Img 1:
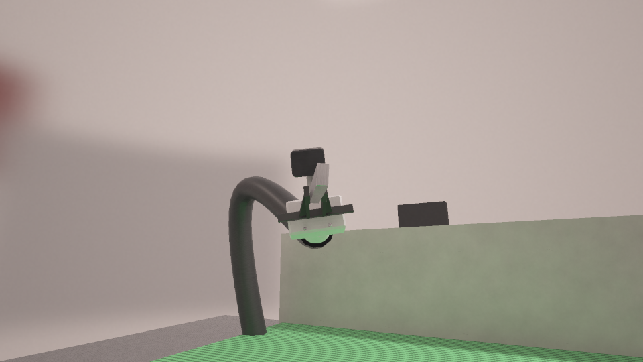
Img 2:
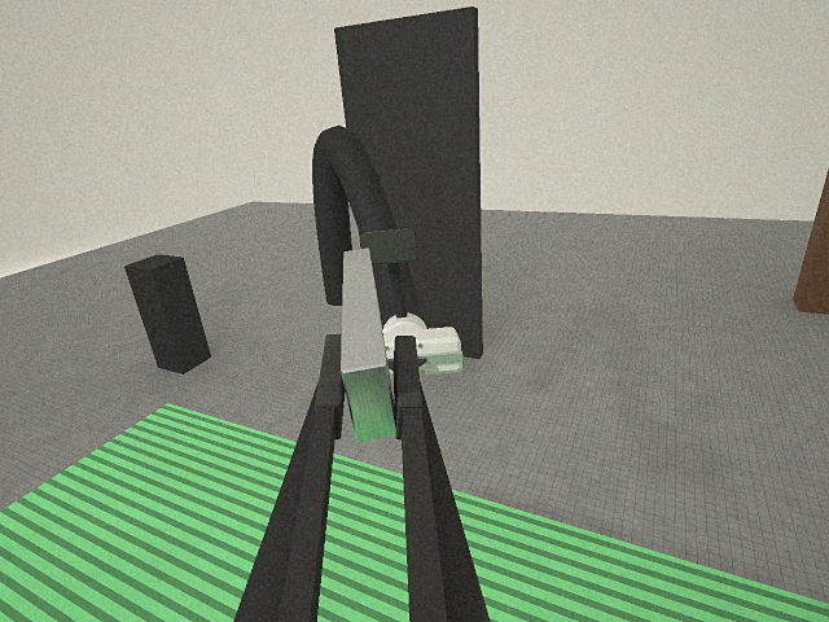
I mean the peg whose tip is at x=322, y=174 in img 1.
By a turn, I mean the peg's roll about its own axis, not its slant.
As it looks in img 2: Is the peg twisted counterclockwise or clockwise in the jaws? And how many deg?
Counterclockwise, 11 degrees
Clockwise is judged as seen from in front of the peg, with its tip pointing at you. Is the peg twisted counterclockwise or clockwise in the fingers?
Clockwise
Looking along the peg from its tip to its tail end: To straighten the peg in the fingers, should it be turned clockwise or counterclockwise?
Counterclockwise
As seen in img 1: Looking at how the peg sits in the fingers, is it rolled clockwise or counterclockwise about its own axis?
Clockwise
